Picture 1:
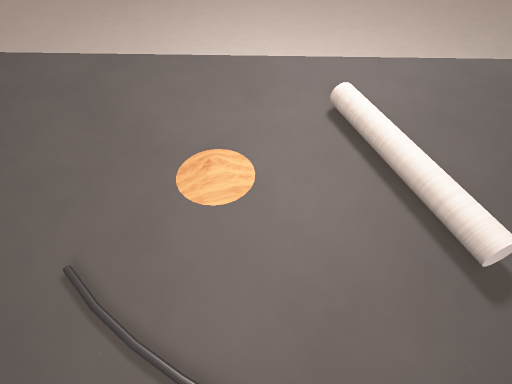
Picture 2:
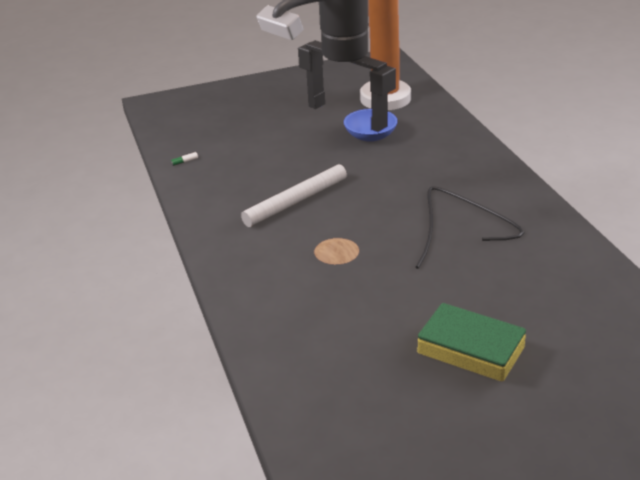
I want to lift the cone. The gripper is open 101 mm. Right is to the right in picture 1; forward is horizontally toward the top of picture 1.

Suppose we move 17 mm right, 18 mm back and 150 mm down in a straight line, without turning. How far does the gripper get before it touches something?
About 137 mm
